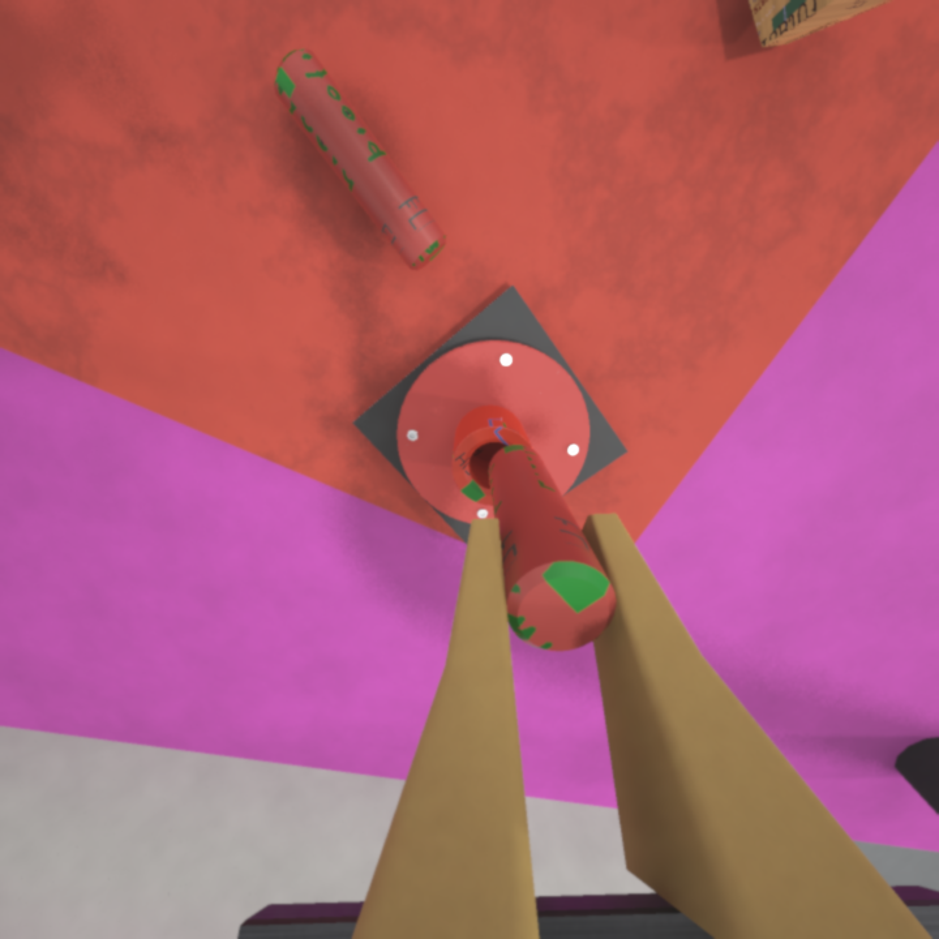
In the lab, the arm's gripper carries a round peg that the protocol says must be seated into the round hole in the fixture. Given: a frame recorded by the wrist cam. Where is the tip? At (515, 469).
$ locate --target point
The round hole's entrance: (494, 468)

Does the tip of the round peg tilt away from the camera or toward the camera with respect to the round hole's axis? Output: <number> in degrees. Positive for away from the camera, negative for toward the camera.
2
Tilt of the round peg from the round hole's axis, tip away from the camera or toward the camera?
away
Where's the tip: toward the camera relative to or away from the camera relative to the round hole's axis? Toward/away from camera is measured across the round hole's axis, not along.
toward
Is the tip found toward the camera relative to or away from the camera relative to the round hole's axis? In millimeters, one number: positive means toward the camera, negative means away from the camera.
1.8
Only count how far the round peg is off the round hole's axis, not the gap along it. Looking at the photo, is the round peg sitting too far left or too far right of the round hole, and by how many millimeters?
Too far right, 8.0 mm
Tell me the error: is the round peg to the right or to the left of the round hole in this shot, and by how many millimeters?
To the right, 8.0 millimeters
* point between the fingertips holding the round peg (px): (539, 530)
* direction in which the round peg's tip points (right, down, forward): [0.00, -0.34, 0.94]
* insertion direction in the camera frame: [0.00, -0.37, 0.93]
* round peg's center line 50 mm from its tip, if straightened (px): (537, 541)
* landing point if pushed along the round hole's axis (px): (512, 459)
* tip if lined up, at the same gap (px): (496, 478)
